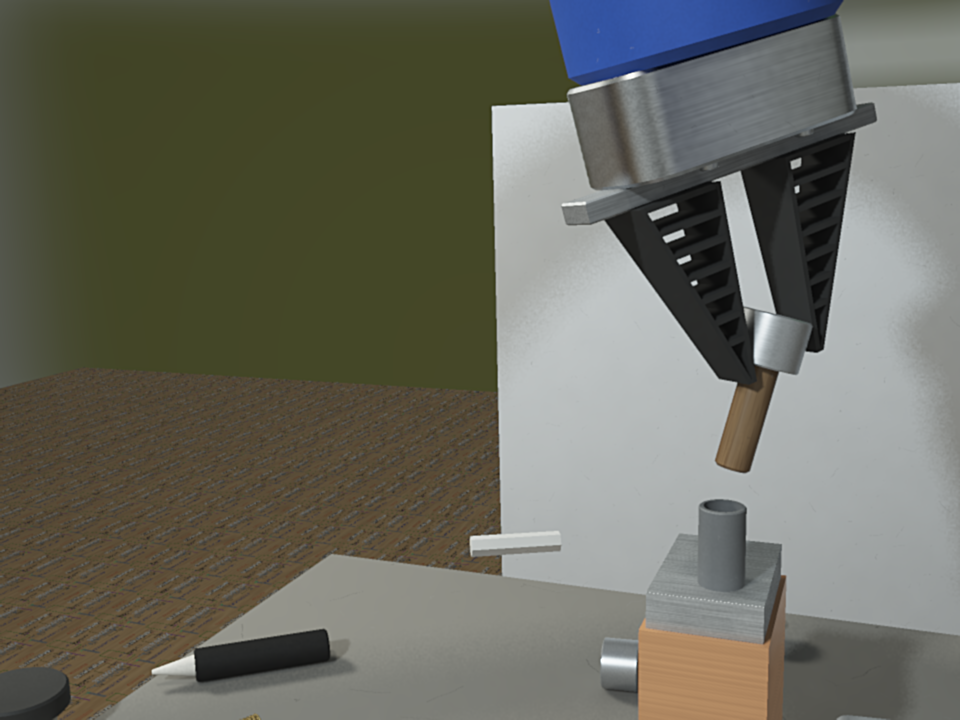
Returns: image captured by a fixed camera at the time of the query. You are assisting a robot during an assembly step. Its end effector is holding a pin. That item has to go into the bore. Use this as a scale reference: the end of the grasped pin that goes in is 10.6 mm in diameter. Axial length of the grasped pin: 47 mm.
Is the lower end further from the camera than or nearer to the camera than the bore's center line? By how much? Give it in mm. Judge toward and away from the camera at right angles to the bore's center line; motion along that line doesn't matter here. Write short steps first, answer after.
Lower end at (731,468), bore at (722,506)
Gap along the axis ≈ 12.6 mm
Pushed straight in, it lands at (730,509)
Its miss has a component of 2.8 px nearer to the camera
Scale that way ≈ 1.07 px/mm
Offset = 2.8 / 1.07 = 2.6 mm
Answer: Nearer, 2.6 mm
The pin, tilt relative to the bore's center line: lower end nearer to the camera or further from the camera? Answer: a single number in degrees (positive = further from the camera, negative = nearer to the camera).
-8
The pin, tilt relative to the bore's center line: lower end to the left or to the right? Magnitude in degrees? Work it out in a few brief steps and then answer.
Lower end at (731,468)
30 mm back along its center line: (760,370)
If it were straight, that would be at (733,368)
The difference has a component of 26.8 px to the right
At about 3.55 px/mm, that's 26.8 / 3.55 = 7.5 mm
Its top leans asin(7.5 / 30) = 14° that way, so its lower end points to the left
Answer: Left, 14°
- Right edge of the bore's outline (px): (742,507)
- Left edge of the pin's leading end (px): (716,464)
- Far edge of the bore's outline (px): (722,500)
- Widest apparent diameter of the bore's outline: 39 px
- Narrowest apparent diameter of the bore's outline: 12 px
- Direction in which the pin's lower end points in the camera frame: [-0.25, 0.96, 0.10]
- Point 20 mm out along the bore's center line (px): (723,441)
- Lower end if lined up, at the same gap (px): (723,465)
